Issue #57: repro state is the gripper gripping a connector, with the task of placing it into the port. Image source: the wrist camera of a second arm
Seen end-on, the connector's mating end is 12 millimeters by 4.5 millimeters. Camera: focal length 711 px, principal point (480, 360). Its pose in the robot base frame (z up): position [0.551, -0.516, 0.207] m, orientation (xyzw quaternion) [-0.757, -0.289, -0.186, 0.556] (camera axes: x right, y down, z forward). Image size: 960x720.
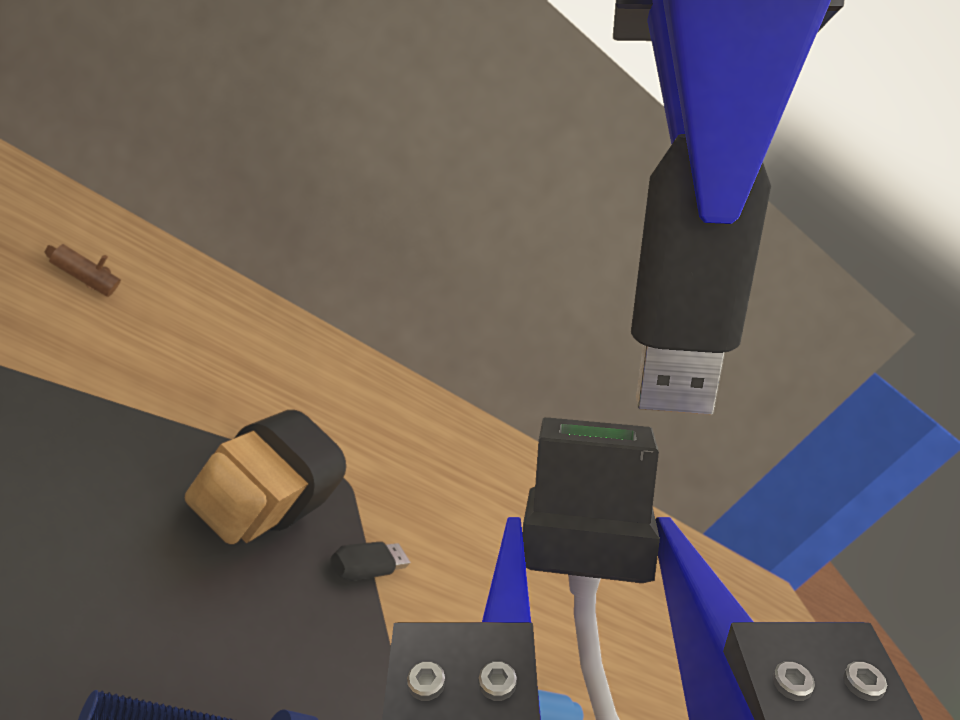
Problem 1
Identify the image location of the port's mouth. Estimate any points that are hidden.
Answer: (597, 431)
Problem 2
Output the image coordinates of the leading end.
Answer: (673, 406)
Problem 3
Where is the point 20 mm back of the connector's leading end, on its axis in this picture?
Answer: (691, 291)
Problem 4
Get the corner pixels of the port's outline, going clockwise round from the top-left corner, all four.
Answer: (560, 423), (634, 430), (637, 440), (559, 433)
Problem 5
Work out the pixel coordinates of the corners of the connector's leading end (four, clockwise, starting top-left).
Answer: (635, 397), (708, 402), (713, 415), (637, 409)
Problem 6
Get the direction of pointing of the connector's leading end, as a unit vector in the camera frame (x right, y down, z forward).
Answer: [-0.02, 0.90, 0.43]
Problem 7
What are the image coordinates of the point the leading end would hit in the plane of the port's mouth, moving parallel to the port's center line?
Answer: (669, 438)
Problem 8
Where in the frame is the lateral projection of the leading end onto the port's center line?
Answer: (600, 399)
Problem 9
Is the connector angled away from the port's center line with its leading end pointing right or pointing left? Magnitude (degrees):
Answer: 1 degree left
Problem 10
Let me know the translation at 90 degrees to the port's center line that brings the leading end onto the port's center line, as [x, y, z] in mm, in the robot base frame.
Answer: [-9.7, -1.1, -6.9]
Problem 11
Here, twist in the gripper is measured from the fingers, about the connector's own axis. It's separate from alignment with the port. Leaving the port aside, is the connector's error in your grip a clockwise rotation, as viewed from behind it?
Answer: No
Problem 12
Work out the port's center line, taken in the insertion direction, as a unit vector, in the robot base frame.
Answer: [0.58, 0.00, -0.82]
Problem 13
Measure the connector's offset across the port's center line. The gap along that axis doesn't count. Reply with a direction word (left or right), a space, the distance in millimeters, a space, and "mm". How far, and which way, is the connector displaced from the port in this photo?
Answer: right 11.9 mm
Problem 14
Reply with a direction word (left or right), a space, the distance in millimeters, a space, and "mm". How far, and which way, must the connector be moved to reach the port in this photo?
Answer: left 11.9 mm
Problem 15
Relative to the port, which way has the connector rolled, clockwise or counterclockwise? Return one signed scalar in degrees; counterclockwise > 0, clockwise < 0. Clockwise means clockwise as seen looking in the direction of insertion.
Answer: 2
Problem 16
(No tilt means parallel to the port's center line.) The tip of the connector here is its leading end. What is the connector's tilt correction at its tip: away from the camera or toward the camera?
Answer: The tip needs 12° toward the camera.
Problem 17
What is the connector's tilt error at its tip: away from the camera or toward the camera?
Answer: The tip is off by 12° away from the camera.
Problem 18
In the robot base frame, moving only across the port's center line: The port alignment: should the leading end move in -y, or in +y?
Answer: -y
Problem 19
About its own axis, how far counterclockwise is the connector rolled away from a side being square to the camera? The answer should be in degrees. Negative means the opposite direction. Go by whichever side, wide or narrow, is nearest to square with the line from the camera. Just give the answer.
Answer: 11
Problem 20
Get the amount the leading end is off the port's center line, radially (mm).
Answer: 11.9
